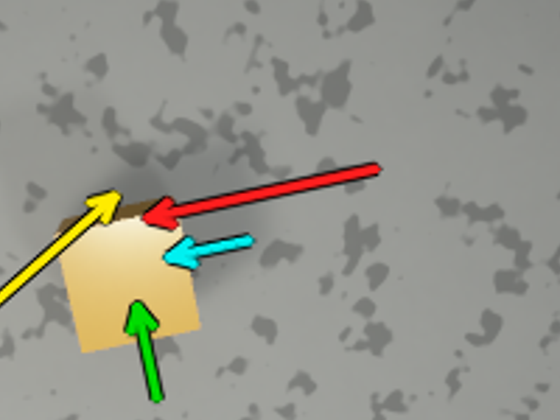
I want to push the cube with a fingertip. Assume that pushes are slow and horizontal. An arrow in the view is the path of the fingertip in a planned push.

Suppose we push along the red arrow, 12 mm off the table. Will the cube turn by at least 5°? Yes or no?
Yes
